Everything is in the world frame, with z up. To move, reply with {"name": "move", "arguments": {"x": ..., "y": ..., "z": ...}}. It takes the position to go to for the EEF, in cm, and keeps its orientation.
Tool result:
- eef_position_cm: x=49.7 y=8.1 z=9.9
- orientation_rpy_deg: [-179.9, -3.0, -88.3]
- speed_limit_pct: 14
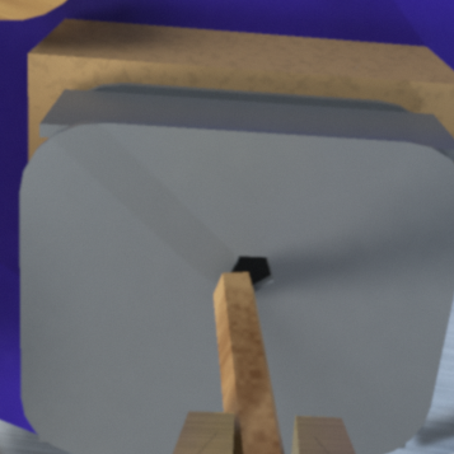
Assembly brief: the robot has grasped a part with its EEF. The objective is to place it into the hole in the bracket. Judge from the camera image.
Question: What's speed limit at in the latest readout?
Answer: 14%
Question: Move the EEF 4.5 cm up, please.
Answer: {"name": "move", "arguments": {"x": 49.7, "y": 8.1, "z": 14.4}}
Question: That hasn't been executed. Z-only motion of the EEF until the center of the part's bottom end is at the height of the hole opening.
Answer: {"name": "move", "arguments": {"x": 49.7, "y": 8.1, "z": 9.7}}
